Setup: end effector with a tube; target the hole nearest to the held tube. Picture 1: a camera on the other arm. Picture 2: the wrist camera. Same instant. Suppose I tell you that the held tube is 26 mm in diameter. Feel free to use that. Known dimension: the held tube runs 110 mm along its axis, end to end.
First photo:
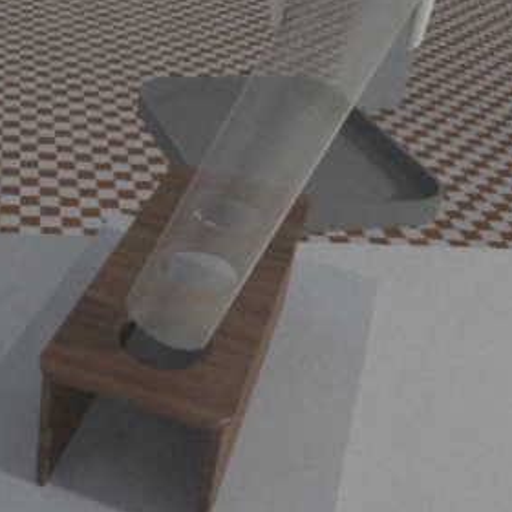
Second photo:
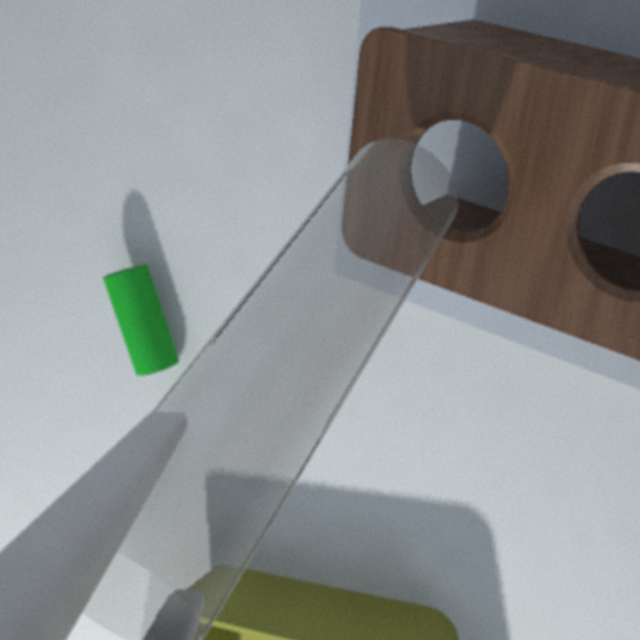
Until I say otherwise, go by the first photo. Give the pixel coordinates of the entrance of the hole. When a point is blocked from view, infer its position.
(161, 337)
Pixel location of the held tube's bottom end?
(165, 322)
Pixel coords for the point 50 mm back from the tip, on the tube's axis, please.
(250, 177)
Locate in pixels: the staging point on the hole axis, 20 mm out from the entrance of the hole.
(169, 282)
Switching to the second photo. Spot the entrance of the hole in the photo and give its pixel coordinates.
(455, 178)
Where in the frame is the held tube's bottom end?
(405, 187)
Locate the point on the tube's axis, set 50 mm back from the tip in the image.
(306, 329)
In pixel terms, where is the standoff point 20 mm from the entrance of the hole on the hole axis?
(410, 197)
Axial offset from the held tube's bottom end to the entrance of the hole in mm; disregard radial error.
10.6 mm
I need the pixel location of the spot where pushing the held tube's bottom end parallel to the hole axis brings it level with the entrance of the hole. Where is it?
(428, 177)
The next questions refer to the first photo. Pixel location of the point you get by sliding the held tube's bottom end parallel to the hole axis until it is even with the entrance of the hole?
(160, 351)
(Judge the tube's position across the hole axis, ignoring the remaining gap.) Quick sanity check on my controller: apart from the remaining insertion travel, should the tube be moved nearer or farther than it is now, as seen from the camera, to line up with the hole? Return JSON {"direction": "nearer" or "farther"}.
{"direction": "farther"}
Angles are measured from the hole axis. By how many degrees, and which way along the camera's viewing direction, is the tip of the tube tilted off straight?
8° toward the camera
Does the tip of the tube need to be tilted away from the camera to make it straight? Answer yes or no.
yes
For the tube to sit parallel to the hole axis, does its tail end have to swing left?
yes
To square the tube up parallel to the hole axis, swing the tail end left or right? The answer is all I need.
left
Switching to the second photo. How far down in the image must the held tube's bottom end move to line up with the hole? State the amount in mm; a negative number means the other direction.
2.5
